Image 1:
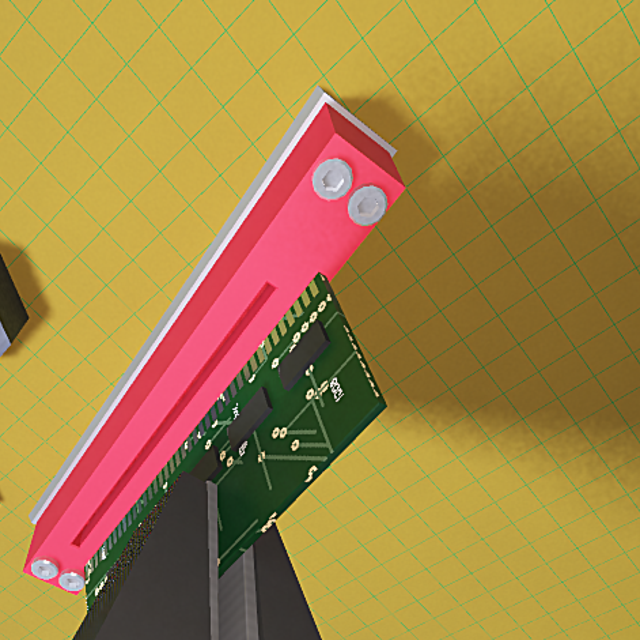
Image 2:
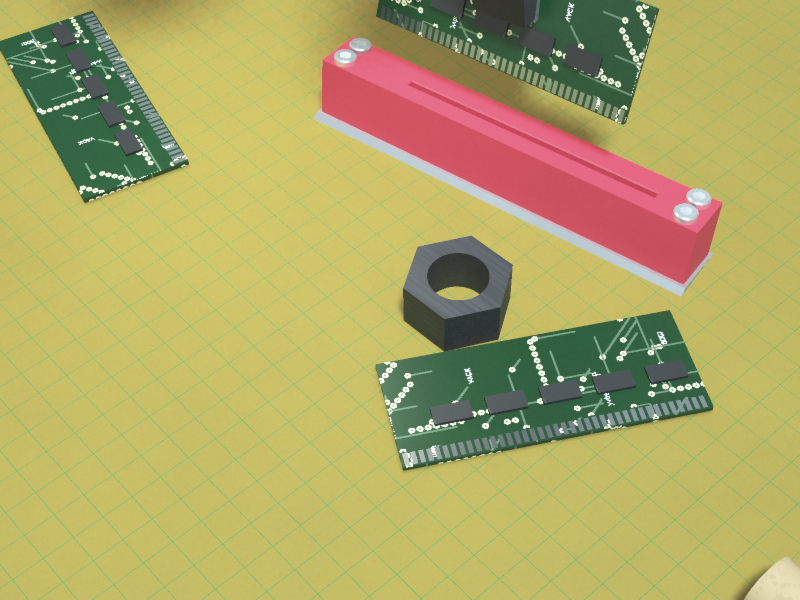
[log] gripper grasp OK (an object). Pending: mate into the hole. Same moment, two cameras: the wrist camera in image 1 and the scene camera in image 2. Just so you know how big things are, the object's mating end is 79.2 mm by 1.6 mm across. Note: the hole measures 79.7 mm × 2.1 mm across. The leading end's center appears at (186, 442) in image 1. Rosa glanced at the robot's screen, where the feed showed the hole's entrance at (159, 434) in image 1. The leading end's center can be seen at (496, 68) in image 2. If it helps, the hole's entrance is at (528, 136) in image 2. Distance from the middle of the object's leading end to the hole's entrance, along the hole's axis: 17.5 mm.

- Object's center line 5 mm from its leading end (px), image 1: (190, 461)
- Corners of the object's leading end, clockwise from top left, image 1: (311, 279), (318, 284), (94, 563), (88, 561)
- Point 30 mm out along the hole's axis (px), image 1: (148, 529)
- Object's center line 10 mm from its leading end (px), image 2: (503, 34)
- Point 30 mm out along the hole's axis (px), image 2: (541, 46)
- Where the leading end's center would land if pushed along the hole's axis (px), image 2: (489, 119)
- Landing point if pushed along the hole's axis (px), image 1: (190, 392)
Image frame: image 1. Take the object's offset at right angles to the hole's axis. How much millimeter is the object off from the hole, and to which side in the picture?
5 mm to the right
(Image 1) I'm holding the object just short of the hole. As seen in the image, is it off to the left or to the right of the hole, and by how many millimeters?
To the right, 5 mm
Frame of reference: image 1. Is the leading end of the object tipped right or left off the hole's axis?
Left
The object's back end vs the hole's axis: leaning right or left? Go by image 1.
Right
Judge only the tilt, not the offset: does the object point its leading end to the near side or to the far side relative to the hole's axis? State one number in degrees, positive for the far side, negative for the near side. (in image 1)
-5
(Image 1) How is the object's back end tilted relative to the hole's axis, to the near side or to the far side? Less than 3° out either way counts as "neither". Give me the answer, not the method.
Far side
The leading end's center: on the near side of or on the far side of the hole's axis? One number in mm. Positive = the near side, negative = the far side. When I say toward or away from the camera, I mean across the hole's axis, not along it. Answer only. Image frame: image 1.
11
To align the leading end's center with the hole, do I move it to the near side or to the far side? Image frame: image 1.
Far side
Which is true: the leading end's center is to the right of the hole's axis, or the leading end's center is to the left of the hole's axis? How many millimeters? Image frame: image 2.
Left, 11 mm
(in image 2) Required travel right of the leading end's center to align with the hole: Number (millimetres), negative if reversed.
11
